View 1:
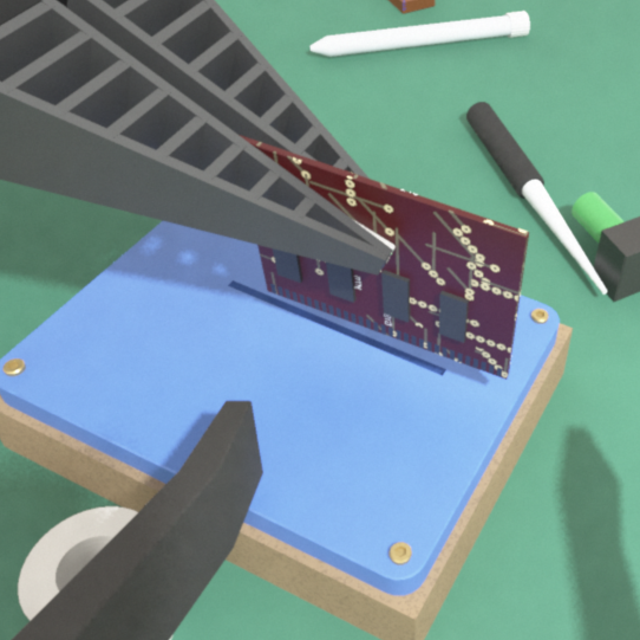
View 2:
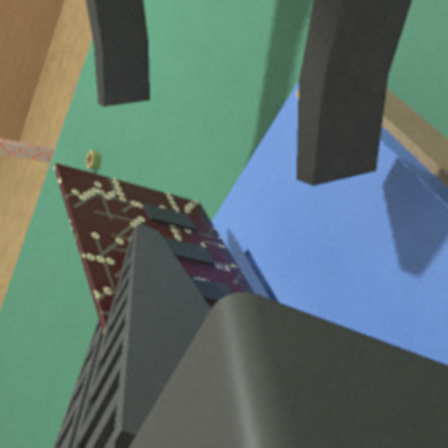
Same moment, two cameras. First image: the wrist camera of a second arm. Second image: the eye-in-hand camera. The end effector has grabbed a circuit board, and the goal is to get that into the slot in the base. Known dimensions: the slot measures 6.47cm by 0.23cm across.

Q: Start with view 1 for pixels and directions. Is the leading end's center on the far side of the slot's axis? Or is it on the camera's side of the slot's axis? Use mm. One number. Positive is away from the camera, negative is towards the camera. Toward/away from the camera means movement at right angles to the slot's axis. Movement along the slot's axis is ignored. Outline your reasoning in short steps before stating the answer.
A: View 1: leading end at (385, 332), slot at (333, 326)
View 2: leading end at (242, 277), slot at (299, 344)
Let g be the gap along the axis, d the offset away from view 1's camera, and s the offset to the right in view 1
s ≈ 12.6 mm
In view 1 it looks -2.8 mm out along the axis: 0.66 g + 0.75 d - 0.03 s = -2.8
In view 2 it looks -15.5 mm across the axis (down is positive): 0.97 d - 0.26 s = -15.5
Solving: g = 10.7 mm, d = -12.6 mm
Answer: -12.6

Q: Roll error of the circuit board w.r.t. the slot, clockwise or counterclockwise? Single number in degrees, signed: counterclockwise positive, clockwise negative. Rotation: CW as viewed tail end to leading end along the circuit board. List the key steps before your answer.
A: Across its leading end, its midline runs from (273, 290) to (503, 376)
Matched to the slot, that would run from (277, 285) to (500, 382)
So it's rolled about 4° counterclockwise
Answer: 4

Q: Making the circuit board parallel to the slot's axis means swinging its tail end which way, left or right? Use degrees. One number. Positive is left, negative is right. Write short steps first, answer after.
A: Leading end at (385, 332)
30 mm back along its center line: (380, 249)
If it were straight, that would be at (382, 242)
The difference has a component of 1.9 px left
At about 4.66 px/mm, that's 1.9 / 4.66 = 0.4 mm
Its tail end leans asin(0.4 / 30) = 1° that way, so its leading end points right
Answer: -1
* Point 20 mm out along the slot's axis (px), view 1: (328, 271)
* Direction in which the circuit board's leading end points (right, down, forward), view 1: [-0.08, 0.64, 0.76]
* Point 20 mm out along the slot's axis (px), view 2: (235, 339)
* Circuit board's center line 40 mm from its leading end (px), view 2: (112, 248)
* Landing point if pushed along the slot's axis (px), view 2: (274, 281)
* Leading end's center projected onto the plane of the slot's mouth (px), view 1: (386, 360)

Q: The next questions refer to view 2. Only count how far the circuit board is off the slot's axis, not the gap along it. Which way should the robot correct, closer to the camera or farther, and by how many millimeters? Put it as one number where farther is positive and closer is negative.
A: -9.8 mm
